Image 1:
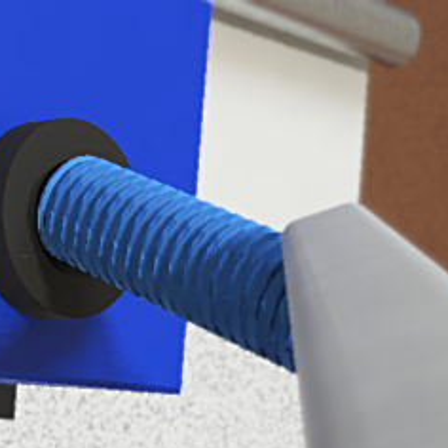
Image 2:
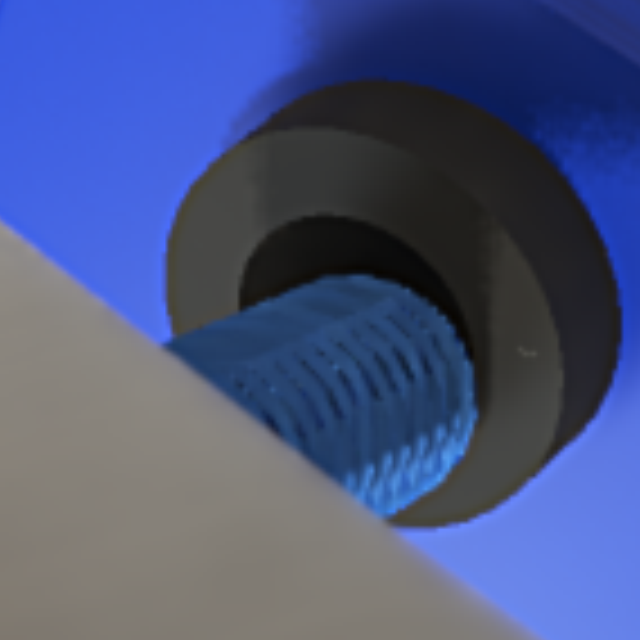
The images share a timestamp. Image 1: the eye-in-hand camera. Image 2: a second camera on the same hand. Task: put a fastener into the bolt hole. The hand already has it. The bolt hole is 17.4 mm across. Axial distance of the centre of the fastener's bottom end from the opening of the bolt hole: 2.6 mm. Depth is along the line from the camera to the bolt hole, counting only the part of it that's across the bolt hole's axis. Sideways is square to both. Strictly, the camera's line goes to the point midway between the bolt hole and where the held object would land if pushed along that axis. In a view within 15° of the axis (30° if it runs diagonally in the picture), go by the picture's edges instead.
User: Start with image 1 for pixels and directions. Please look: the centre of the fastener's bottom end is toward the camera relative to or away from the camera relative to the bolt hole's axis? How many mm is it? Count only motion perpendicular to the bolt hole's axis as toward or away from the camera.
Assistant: 2.7 mm toward
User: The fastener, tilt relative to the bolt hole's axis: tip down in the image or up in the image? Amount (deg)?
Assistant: 20° up
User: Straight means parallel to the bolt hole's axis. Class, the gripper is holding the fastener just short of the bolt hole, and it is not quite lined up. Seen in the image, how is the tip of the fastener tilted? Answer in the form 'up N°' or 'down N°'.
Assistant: up 20°
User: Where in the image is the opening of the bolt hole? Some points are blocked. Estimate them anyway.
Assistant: (77, 219)
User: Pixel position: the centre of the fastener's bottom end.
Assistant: (75, 207)
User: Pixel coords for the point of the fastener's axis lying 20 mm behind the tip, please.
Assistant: (173, 251)
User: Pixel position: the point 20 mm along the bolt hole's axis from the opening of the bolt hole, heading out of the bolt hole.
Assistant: (179, 212)
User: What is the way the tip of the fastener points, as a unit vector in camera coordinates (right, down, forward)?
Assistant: [-0.71, -0.42, 0.57]
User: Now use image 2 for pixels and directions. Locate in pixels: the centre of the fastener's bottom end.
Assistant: (361, 392)
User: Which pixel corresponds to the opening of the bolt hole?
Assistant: (352, 335)
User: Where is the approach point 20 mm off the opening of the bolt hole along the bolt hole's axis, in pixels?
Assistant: (174, 486)
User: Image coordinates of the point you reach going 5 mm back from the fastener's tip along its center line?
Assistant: (328, 408)
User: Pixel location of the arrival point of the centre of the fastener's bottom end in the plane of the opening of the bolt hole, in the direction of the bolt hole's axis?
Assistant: (383, 373)
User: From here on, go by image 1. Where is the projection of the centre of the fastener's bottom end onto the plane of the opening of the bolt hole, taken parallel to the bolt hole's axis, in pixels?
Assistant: (63, 208)
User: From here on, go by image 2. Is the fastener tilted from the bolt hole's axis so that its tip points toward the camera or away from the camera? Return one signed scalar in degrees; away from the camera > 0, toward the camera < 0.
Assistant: 19
